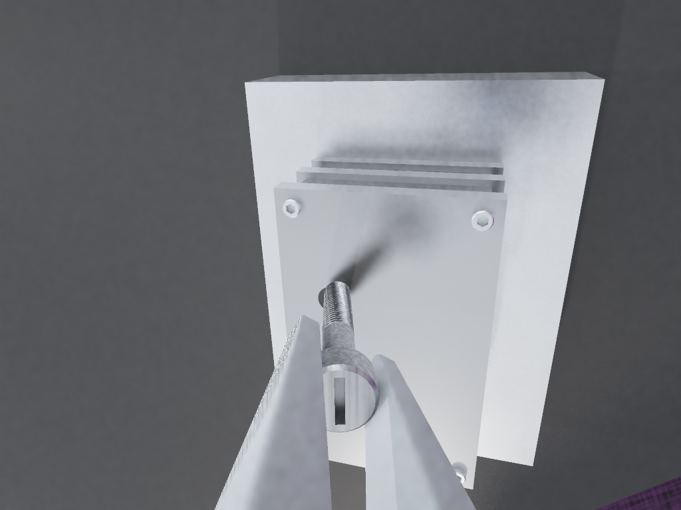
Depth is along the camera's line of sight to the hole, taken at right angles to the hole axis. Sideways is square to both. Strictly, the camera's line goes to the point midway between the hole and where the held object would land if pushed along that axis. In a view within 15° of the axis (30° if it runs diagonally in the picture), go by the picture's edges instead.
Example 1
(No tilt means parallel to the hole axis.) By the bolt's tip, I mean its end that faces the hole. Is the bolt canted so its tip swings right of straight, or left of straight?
Left
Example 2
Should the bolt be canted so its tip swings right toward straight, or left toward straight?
Right
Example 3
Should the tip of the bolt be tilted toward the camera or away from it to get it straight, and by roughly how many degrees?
Toward the camera, 14°
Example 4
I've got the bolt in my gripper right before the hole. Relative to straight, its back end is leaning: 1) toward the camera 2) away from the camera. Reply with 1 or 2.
1
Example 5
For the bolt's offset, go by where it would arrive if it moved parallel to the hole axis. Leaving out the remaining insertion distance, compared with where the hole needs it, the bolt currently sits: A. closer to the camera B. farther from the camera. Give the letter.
A
